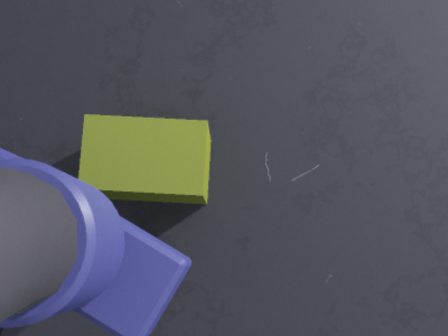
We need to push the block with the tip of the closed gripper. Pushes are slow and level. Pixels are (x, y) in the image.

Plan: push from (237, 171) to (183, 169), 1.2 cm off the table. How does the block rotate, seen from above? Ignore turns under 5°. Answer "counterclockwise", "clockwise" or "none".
none
